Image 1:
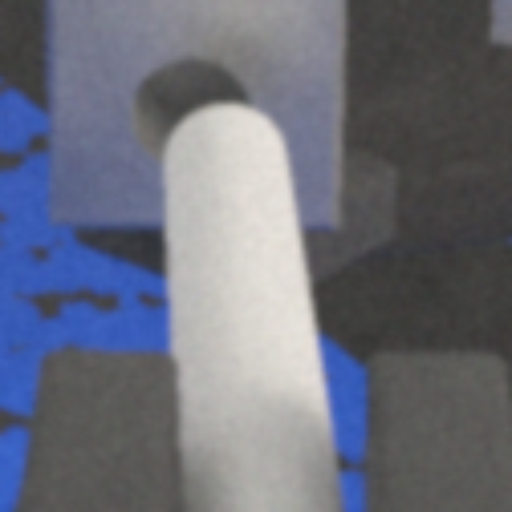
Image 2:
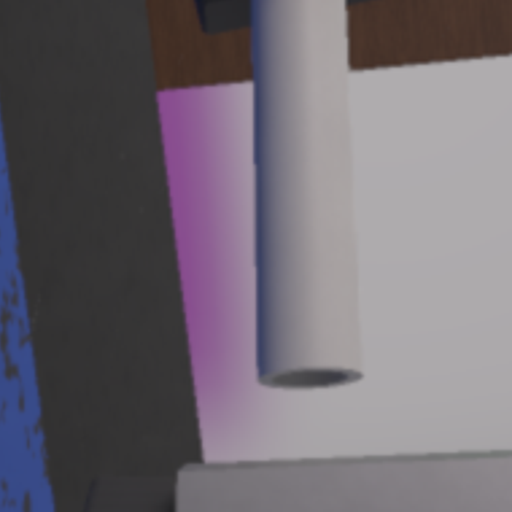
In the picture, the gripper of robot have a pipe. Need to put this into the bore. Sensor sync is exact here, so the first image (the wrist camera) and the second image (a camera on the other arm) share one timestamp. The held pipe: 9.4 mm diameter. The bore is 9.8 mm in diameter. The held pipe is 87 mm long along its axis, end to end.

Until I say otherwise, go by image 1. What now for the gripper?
Swing the pipe's back end 3 degrees left, pivoting on its tip. Shift the pipe 2.8 mm left. Then guide it straight in.
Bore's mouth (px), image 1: (191, 114)
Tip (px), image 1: (225, 160)
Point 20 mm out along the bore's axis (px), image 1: (187, 232)
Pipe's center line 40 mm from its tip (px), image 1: (256, 471)
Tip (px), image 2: (310, 378)
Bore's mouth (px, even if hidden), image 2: (312, 484)
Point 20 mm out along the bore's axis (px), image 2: (307, 261)
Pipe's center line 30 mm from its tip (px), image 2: (300, 66)
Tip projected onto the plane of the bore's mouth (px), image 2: (312, 478)
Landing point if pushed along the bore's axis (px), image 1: (225, 114)

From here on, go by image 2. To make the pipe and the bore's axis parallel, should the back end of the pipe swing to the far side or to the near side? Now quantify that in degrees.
Far side, 3 degrees

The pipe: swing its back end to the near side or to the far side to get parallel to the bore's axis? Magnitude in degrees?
Far side, 3 degrees

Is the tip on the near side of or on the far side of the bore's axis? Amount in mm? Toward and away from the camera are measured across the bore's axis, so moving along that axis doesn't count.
Near side, 2.8 mm

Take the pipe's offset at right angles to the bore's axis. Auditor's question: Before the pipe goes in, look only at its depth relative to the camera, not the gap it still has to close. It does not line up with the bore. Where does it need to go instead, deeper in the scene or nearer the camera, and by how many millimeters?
Deeper in the scene, 2.8 mm
